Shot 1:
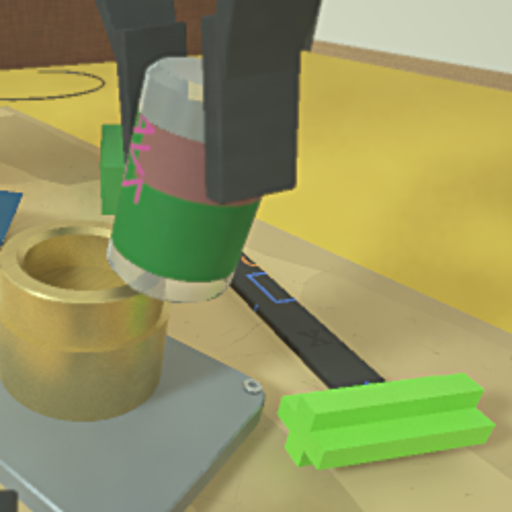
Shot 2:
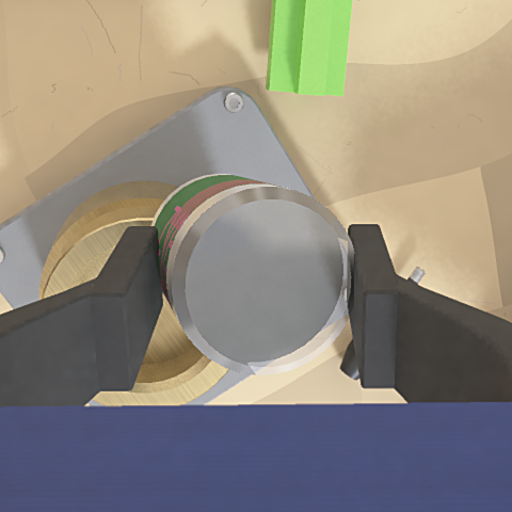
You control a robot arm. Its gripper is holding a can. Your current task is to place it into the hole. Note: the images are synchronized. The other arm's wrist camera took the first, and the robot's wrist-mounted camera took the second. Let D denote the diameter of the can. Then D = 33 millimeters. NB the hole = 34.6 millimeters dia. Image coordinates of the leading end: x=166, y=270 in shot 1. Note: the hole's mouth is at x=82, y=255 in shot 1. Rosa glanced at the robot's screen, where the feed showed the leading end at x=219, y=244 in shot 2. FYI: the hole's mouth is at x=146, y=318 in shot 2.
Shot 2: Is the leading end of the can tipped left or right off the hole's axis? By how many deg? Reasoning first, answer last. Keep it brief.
Leading end at x=219, y=244
50 mm back along its center line: x=268, y=283
If it were straight, that would be at x=244, y=316
The difference has a component of 27.9 px right
At about 5.81 px/mm, that's 27.9 / 5.81 = 4.8 mm
Its back end leans asin(4.8 / 50) = 6° that way, so its leading end points left
=> 6° left

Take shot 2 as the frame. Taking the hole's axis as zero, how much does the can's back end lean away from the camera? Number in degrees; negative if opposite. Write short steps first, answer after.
Leading end at x=219, y=244
50 mm back along its center line: x=268, y=283
If it were straight, that would be at x=244, y=316
The difference has a component of 28.1 px towards the camera
At about 5.52 px/mm, that's 28.1 / 5.52 = 5.1 mm
Its back end leans asin(5.1 / 50) = 6° that way, so its leading end points away from the camera
=> -6

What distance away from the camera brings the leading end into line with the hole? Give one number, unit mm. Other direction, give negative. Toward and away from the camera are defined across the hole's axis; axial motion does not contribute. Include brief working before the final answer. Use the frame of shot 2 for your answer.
Shot 2: leading end at x=219, y=244, hole at x=146, y=318
Shot 1: leading end at x=166, y=270, hole at x=82, y=255
Let g be the gap along the axis, d the offset away from shot 2's camera, and s the offset to the right in shot 2
s ≈ 19.3 mm
In shot 2 it looks -16.8 mm out along the axis: 0.33 g + 0.93 d - 0.14 s = -16.8
In shot 1 it looks -3.4 mm out along the axis: 0.88 g - 0.2 d - 0.44 s = -3.4
Solving: g = 2.2 mm, d = -15.9 mm
=> 15.9

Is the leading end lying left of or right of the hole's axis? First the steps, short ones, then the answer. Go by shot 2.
Leading end at x=219, y=244, hole at x=146, y=318
Gap along the axis ≈ 2.2 mm
Pushed straight in, it lands at x=218, y=242
Its miss has a component of 82.7 px right
Scale that way ≈ 4.29 px/mm
Offset = 82.7 / 4.29 = 19.3 mm
=> right
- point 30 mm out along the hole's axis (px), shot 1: x=86, y=154
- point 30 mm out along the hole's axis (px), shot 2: x=146, y=368
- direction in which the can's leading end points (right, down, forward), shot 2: [-0.25, -0.15, 0.96]
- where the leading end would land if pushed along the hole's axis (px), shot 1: x=165, y=277

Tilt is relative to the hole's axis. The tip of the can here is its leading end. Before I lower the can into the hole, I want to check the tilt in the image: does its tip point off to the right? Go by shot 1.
No

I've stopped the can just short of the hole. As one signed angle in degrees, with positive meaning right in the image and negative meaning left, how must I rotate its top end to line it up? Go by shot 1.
-8°
